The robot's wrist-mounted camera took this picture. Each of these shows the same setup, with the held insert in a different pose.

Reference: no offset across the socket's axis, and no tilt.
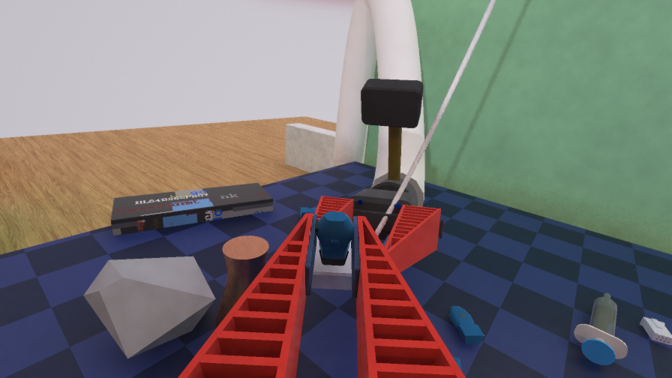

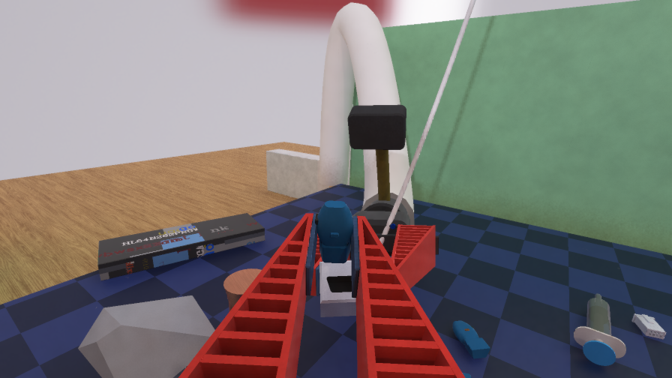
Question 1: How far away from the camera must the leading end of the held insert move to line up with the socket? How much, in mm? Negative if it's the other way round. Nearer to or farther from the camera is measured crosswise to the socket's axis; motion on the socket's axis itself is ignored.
-5.3
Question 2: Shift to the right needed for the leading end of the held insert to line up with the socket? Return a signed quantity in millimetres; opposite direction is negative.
+4.6

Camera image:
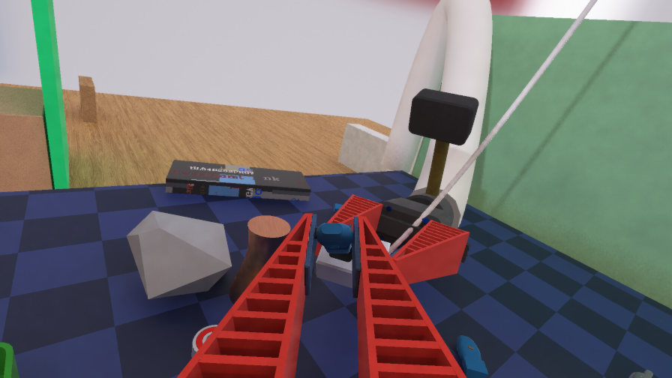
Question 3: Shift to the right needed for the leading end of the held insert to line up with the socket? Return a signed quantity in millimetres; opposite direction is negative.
+2.0

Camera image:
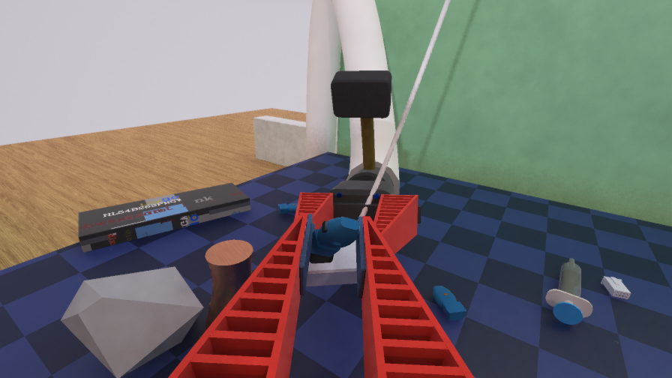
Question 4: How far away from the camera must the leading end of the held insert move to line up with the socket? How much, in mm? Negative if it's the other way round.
-0.1
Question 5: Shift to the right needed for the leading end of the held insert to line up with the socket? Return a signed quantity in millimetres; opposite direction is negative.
0.0

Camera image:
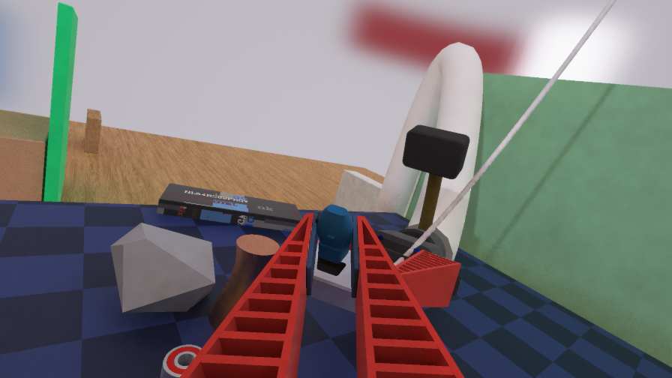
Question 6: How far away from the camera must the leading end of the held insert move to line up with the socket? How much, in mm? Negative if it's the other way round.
0.0
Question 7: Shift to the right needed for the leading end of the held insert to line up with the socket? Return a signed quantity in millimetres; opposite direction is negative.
0.0

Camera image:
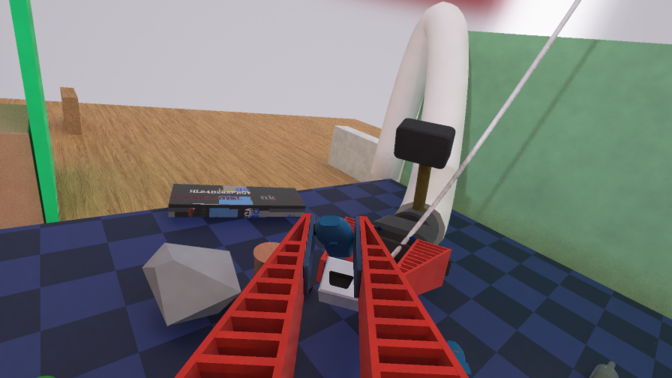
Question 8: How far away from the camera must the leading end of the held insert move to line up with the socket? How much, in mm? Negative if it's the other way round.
+0.8
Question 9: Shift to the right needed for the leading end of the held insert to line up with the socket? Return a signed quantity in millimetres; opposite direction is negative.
+1.6

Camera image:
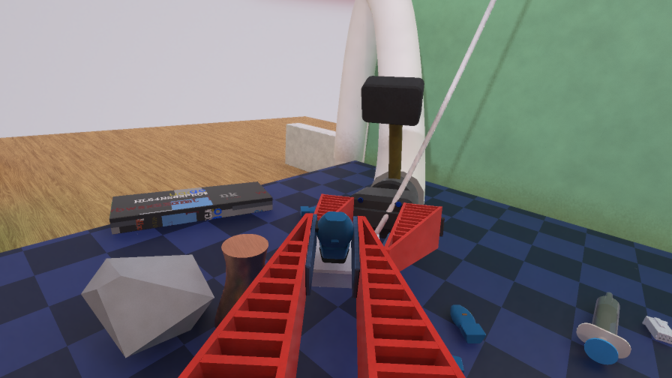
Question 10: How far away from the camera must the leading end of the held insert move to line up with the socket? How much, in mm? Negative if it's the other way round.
0.0
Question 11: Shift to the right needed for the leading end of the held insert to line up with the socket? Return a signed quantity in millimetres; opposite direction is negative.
0.0

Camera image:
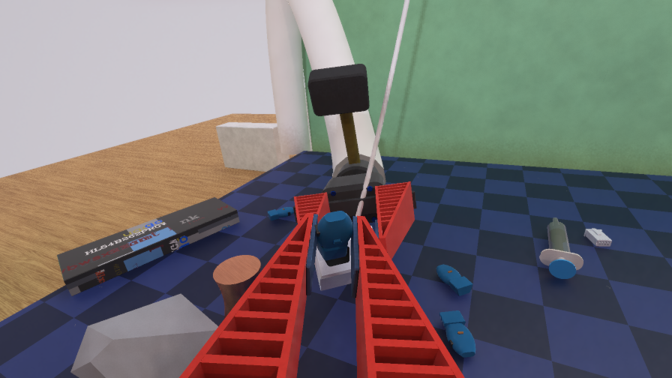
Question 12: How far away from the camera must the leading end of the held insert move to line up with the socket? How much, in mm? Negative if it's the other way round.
+1.4
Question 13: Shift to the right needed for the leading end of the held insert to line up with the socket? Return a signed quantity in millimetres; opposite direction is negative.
+2.0
